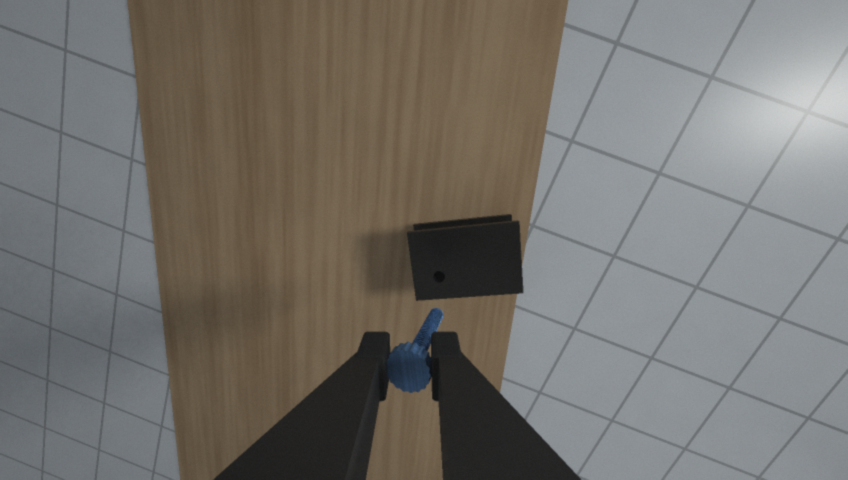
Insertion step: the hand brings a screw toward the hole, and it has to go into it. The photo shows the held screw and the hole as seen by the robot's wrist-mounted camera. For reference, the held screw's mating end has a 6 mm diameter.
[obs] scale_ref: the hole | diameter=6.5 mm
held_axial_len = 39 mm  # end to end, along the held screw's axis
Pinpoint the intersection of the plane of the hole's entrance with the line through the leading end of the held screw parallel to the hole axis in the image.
(441, 279)
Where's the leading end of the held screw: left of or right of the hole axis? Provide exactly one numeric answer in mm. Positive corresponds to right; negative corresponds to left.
1.8
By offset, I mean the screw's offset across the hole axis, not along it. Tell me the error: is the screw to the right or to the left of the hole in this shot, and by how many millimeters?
To the right, 1.8 millimeters
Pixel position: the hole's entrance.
(439, 276)
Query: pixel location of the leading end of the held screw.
(436, 314)
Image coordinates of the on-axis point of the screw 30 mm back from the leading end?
(416, 354)
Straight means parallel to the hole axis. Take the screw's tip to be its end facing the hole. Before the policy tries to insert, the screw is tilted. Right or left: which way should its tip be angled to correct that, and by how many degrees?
Left, 9 degrees
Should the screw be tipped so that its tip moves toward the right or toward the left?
Its tip should move toward the left.
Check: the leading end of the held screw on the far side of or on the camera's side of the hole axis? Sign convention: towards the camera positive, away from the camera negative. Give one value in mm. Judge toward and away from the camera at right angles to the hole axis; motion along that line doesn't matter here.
-1.5
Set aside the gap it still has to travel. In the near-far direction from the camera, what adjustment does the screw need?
Move it nearer the camera.
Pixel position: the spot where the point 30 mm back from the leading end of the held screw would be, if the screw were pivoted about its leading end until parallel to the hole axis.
(430, 356)
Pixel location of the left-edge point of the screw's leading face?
(429, 312)
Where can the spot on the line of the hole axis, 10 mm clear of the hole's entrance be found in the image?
(437, 283)
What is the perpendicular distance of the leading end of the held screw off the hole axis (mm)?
2.3 mm
